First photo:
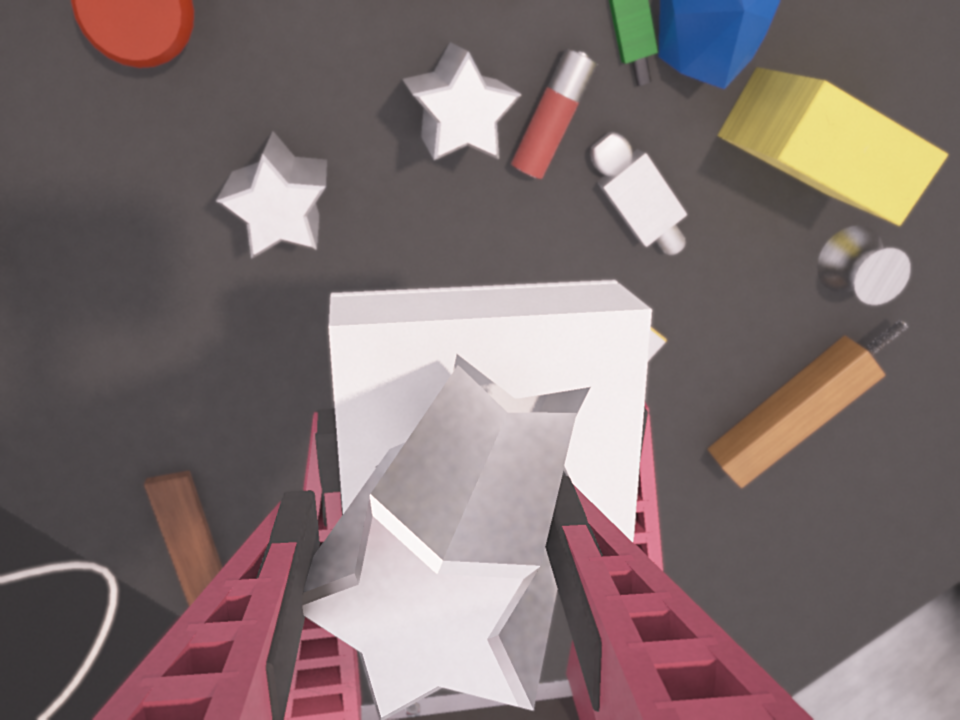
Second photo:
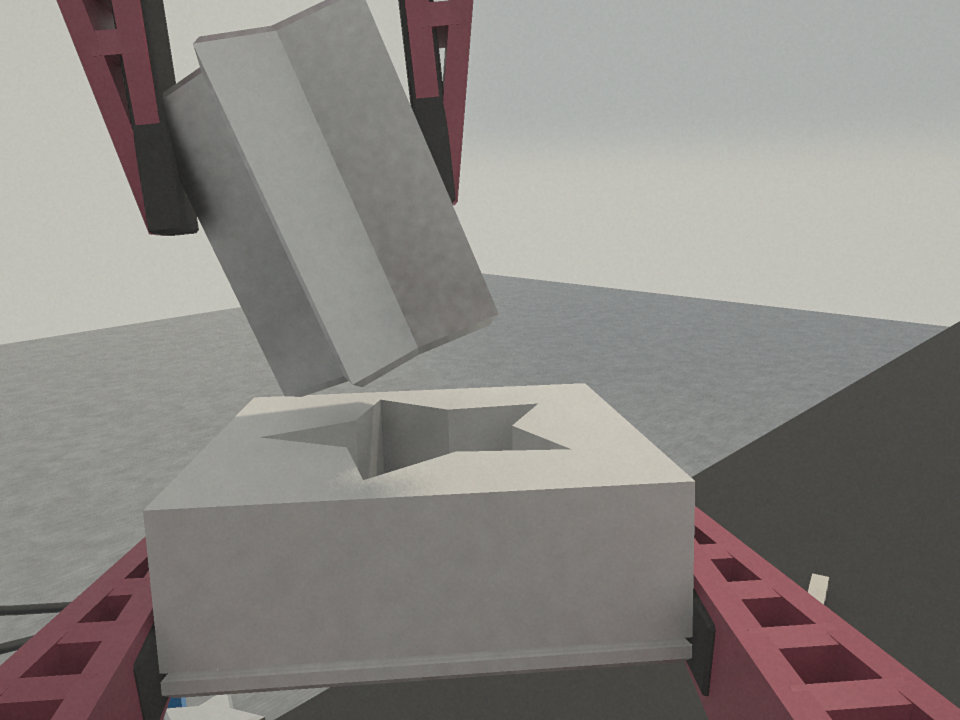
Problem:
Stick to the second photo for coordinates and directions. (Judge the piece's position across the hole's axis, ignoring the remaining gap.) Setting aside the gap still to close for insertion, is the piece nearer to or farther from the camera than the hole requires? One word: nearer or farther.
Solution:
farther
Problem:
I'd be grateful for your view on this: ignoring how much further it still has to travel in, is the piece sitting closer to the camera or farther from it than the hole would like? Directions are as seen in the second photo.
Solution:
farther
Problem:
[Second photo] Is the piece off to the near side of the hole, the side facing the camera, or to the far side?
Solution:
far
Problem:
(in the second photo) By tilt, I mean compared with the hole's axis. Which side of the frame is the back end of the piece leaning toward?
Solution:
Left
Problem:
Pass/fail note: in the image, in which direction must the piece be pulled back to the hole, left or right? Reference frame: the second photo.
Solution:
Right
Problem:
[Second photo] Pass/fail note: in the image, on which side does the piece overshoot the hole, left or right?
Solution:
Left
